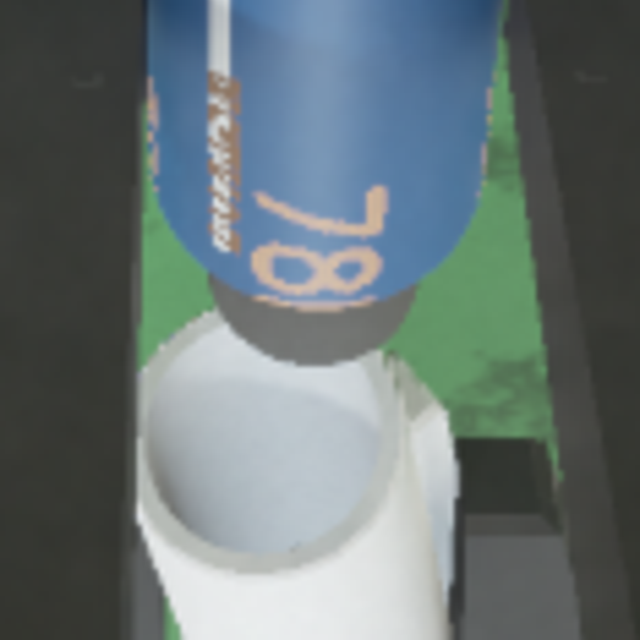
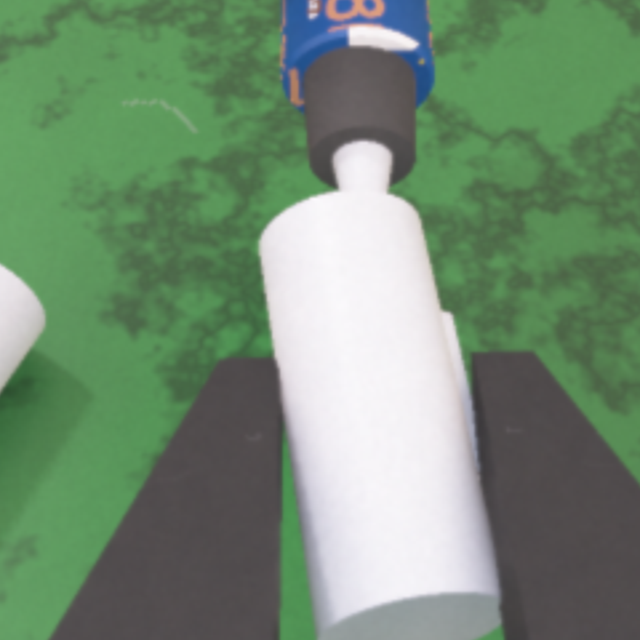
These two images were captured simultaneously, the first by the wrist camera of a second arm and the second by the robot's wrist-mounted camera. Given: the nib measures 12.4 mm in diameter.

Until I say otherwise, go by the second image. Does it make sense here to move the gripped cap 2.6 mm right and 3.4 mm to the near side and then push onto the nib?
No. That move goes the wrong way. Swing the gripped cap's back end 7 degrees left and 3 degrees to the near side, pivoting on its leading end. Shift the gripped cap 2.6 mm right and 3.4 mm to the far side. Then slide it straight on.
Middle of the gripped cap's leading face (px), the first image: (262, 432)
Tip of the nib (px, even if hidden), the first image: (310, 332)
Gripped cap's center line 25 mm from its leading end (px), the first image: (313, 605)
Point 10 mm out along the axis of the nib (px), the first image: (307, 420)
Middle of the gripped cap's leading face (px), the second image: (339, 234)
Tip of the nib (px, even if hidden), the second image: (365, 215)
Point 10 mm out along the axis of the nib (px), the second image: (369, 300)
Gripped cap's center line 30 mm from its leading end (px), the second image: (396, 537)
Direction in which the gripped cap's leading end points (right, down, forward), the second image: [-0.16, -0.76, 0.63]
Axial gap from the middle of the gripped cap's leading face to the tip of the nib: 4.6 mm
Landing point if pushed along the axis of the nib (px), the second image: (338, 196)
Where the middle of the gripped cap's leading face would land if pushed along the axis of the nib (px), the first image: (262, 391)

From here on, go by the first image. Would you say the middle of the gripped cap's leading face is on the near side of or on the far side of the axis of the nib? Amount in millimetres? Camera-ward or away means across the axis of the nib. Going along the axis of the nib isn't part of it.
Near side, 3.5 mm

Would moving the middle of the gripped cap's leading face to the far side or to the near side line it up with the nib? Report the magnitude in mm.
Far side, 3.5 mm
